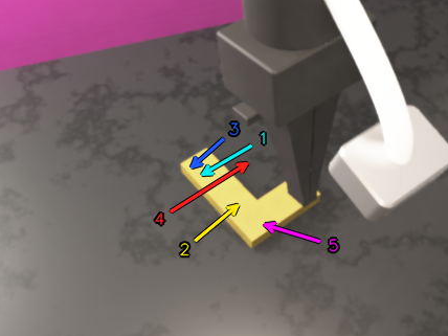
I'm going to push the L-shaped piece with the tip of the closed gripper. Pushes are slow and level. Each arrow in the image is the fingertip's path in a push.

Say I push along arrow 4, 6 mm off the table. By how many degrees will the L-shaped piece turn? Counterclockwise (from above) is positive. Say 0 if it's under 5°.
-45
